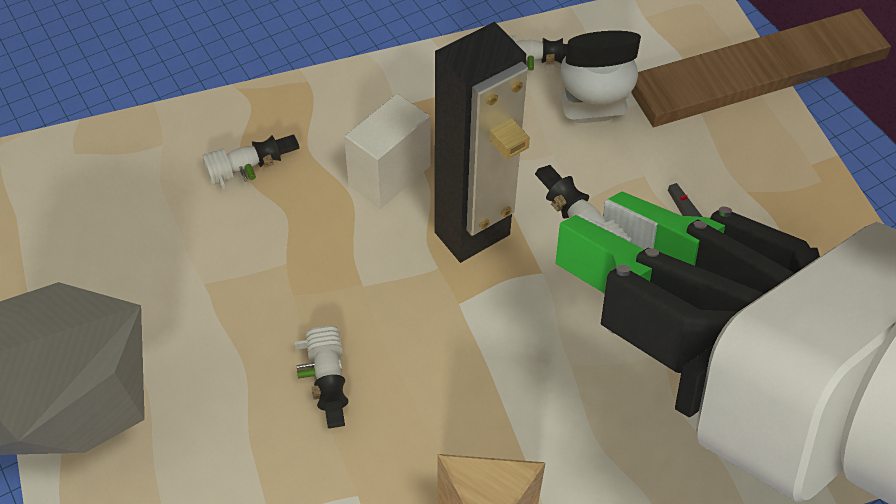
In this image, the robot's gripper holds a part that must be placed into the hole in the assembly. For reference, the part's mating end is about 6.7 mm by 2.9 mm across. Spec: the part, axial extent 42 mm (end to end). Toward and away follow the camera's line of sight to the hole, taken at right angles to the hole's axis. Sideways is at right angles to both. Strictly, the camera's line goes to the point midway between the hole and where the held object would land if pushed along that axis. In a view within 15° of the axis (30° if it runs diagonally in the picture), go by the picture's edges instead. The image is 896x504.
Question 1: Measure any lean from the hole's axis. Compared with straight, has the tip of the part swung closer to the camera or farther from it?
closer
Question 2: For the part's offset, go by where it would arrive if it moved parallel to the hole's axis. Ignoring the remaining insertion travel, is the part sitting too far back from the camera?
No.
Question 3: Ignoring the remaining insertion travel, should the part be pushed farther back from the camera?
Yes.
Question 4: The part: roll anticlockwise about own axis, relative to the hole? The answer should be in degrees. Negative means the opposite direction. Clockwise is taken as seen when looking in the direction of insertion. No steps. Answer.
-23.0
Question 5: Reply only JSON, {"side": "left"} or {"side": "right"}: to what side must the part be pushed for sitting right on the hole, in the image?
{"side": "left"}
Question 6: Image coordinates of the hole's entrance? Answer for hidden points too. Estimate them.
(518, 148)
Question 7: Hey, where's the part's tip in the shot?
(542, 169)
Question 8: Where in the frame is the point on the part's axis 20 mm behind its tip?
(577, 208)
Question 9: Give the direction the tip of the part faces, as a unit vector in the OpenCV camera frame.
[-0.59, -0.72, 0.36]
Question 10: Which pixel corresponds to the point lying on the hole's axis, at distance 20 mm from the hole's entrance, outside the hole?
(551, 184)
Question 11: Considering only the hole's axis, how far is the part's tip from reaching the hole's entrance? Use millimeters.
14.0 mm
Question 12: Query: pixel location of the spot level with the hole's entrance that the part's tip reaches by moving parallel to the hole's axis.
(519, 144)
